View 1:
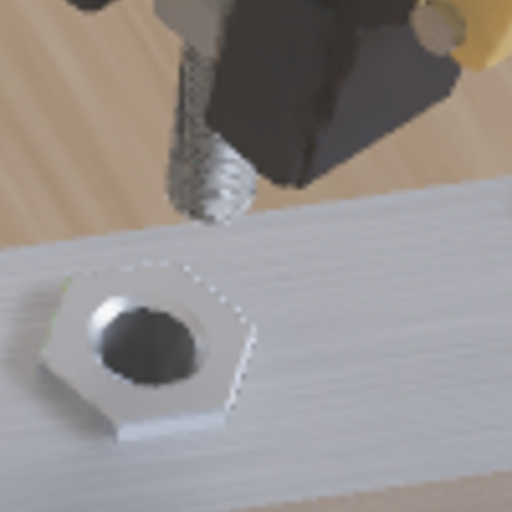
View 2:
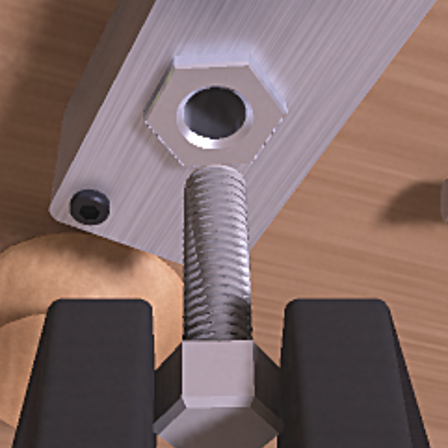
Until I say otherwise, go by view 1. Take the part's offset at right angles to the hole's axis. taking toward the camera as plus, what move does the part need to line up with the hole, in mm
+3 mm
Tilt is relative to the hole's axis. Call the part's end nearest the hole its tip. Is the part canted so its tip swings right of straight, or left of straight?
Right
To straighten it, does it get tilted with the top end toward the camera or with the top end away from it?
Top away
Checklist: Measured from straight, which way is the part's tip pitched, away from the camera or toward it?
The tip is pitched 5° away from the camera.
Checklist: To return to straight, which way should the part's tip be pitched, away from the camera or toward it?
The tip should be pitched 5° toward the camera.
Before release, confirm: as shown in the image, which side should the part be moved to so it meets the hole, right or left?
Left
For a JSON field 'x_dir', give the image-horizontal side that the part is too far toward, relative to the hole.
right
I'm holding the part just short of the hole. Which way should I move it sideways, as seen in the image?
Left.
